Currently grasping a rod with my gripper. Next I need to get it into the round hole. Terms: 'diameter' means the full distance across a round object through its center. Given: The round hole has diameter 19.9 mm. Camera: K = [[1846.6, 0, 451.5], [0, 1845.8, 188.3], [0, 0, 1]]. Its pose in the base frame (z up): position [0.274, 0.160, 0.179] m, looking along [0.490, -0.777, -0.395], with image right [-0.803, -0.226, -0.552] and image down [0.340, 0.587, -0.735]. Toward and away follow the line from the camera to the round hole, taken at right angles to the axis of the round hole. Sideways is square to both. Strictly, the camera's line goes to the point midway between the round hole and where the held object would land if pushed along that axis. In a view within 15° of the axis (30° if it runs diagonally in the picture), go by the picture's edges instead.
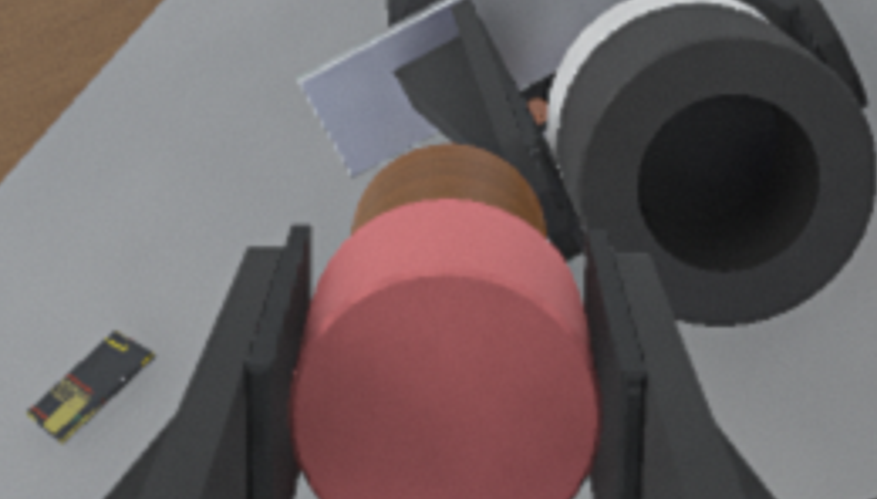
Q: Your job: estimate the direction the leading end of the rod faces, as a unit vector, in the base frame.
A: [0.39, -0.90, -0.20]
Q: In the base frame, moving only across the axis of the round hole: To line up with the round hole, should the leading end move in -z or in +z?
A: -z
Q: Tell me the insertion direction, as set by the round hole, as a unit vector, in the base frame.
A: [0.43, -0.89, -0.17]
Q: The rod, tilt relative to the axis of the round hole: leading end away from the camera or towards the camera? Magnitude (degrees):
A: away, 1 degree
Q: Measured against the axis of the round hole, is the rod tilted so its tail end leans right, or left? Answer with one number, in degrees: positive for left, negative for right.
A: 3
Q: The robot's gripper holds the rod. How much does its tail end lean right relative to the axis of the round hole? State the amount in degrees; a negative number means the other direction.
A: -3
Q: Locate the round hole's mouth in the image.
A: (728, 184)
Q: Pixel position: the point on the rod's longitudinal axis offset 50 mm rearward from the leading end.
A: (445, 414)
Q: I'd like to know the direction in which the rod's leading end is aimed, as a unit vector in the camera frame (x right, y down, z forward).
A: [0.00, -0.25, 0.97]
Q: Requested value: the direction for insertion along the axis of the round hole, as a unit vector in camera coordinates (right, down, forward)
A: [-0.05, -0.25, 0.97]
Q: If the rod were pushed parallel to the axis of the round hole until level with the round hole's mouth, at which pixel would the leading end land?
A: (443, 204)
